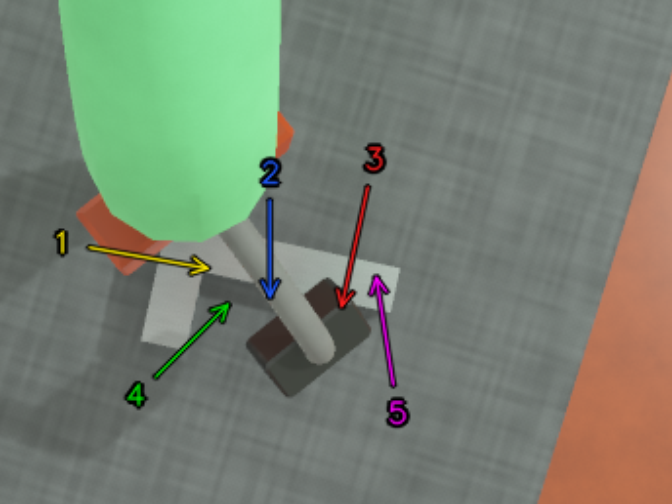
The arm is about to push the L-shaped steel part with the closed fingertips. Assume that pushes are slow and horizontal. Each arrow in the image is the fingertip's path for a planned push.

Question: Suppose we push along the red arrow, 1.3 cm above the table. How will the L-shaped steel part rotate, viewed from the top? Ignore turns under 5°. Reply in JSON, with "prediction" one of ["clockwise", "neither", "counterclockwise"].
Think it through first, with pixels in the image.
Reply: The push goes from (367, 186) to (341, 306).
In the image, it goes mostly down.
The center of mass is at (251, 276).
The push's line passes right of the center of mass.
Pushing down, right of the center of mass, turns it clockwise.
Answer: {"prediction": "clockwise"}
